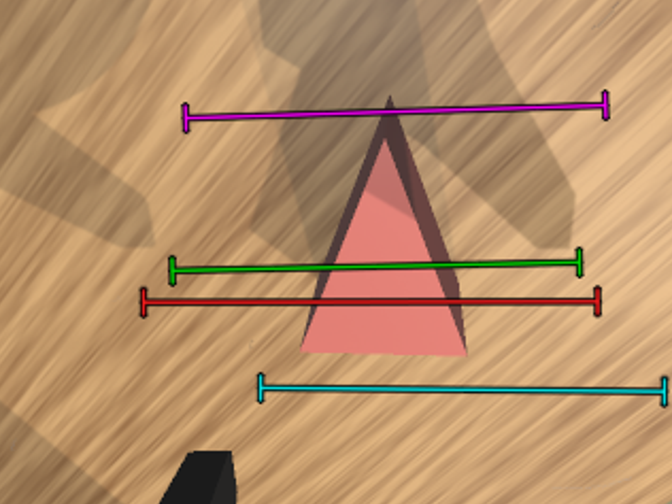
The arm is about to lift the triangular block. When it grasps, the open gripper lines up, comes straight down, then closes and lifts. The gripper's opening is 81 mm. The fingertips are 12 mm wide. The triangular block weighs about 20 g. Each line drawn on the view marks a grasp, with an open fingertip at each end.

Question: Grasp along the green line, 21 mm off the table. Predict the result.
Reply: It's held firmly, and lifts cleanly.
